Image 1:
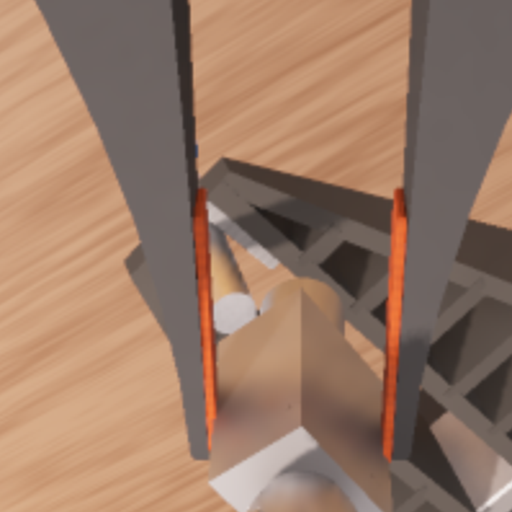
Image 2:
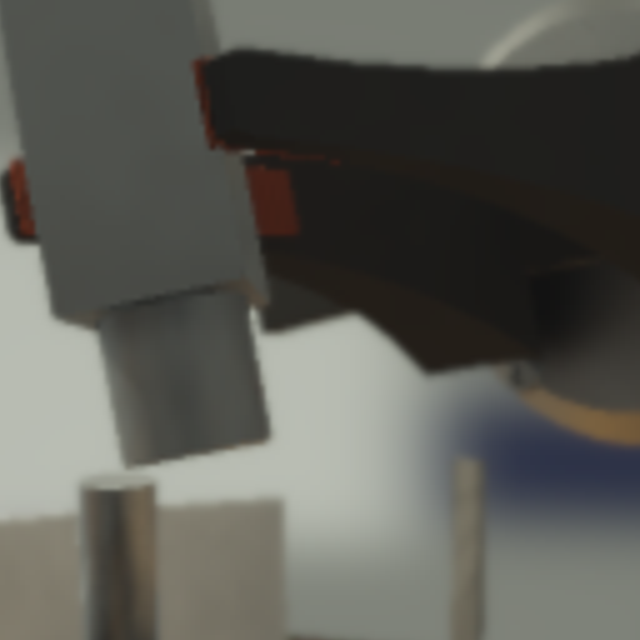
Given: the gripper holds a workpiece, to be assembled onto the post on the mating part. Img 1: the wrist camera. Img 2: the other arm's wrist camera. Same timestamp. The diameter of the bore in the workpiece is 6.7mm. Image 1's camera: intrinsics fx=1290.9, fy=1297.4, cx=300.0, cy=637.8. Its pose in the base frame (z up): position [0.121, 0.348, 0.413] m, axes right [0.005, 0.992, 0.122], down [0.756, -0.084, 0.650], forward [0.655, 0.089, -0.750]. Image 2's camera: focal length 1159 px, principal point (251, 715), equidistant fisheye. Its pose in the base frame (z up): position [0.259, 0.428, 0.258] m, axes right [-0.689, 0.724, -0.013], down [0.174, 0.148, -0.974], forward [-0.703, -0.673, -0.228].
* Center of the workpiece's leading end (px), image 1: (301, 313)
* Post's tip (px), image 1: (233, 314)
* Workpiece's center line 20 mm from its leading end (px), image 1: (302, 408)
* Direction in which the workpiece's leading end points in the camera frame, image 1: [0.00, -0.74, 0.67]
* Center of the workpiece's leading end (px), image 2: (198, 456)
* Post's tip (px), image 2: (116, 480)
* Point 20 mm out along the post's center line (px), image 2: (112, 221)
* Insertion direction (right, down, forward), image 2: [-0.01, 0.92, 0.40]
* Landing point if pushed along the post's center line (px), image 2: (198, 495)
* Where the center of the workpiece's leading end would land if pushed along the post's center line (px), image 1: (296, 301)

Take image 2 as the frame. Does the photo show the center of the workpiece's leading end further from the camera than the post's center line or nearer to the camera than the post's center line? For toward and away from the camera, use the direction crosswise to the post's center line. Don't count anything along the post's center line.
Nearer

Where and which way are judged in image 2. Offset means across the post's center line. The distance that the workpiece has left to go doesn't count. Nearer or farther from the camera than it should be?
nearer

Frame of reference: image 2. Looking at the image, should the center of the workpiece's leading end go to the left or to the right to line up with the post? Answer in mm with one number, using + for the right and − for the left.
-6.2

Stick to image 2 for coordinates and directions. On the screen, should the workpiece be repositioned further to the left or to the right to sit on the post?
It should be repositioned further to the left.

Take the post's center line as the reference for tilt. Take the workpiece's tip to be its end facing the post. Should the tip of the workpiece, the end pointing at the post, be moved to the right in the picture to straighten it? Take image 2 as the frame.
No

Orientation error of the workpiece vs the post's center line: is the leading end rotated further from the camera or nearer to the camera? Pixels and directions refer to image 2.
Nearer

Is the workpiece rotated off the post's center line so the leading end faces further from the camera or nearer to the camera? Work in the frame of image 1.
Further

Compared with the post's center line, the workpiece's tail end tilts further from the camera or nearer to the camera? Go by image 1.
Nearer
